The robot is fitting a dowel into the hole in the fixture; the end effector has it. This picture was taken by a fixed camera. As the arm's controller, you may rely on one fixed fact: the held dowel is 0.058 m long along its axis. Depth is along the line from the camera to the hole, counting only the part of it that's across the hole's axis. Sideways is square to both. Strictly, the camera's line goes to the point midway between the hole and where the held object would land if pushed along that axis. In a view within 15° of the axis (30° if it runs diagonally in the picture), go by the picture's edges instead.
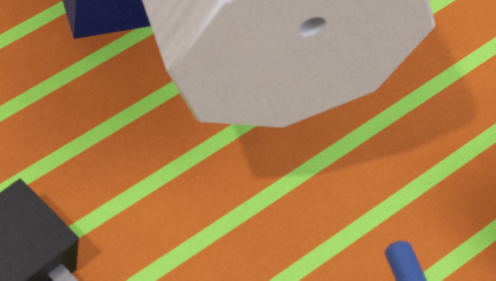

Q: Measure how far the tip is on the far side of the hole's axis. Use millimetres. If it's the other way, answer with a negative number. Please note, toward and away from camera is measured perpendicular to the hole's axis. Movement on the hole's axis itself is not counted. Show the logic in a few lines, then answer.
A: Tip at [396, 245], hole at [312, 26]
Gap along the axis ≈ 42.5 mm
Pushed straight in, it lands at [300, 27]
Its miss has a component of 4.2 px nearer to the camera
Scale that way ≈ 3.24 px/mm
Offset = 4.2 / 3.24 = 1.3 mm
Answer: -1.3
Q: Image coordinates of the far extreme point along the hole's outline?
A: [315, 34]
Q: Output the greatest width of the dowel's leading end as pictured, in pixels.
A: 21 px
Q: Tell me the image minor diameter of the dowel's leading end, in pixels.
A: 8 px
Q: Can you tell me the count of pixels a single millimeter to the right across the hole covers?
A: 6.0
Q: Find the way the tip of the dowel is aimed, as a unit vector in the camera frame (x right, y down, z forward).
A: [-0.22, -0.77, 0.60]
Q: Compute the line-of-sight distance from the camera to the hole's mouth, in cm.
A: 22.8 cm
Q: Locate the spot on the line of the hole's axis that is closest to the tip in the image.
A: [409, 244]
